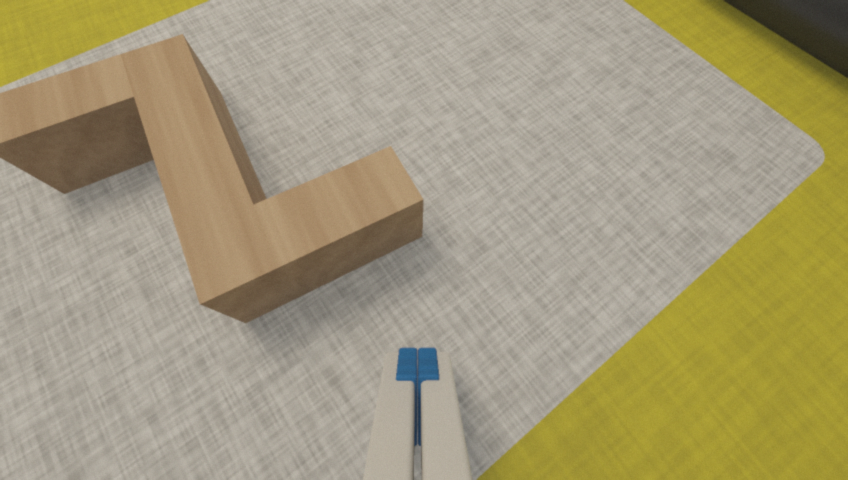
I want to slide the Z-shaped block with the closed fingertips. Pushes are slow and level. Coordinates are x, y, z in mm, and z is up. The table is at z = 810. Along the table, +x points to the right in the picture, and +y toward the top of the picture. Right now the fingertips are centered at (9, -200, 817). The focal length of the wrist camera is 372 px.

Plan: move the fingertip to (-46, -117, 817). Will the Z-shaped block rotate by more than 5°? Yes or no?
Yes
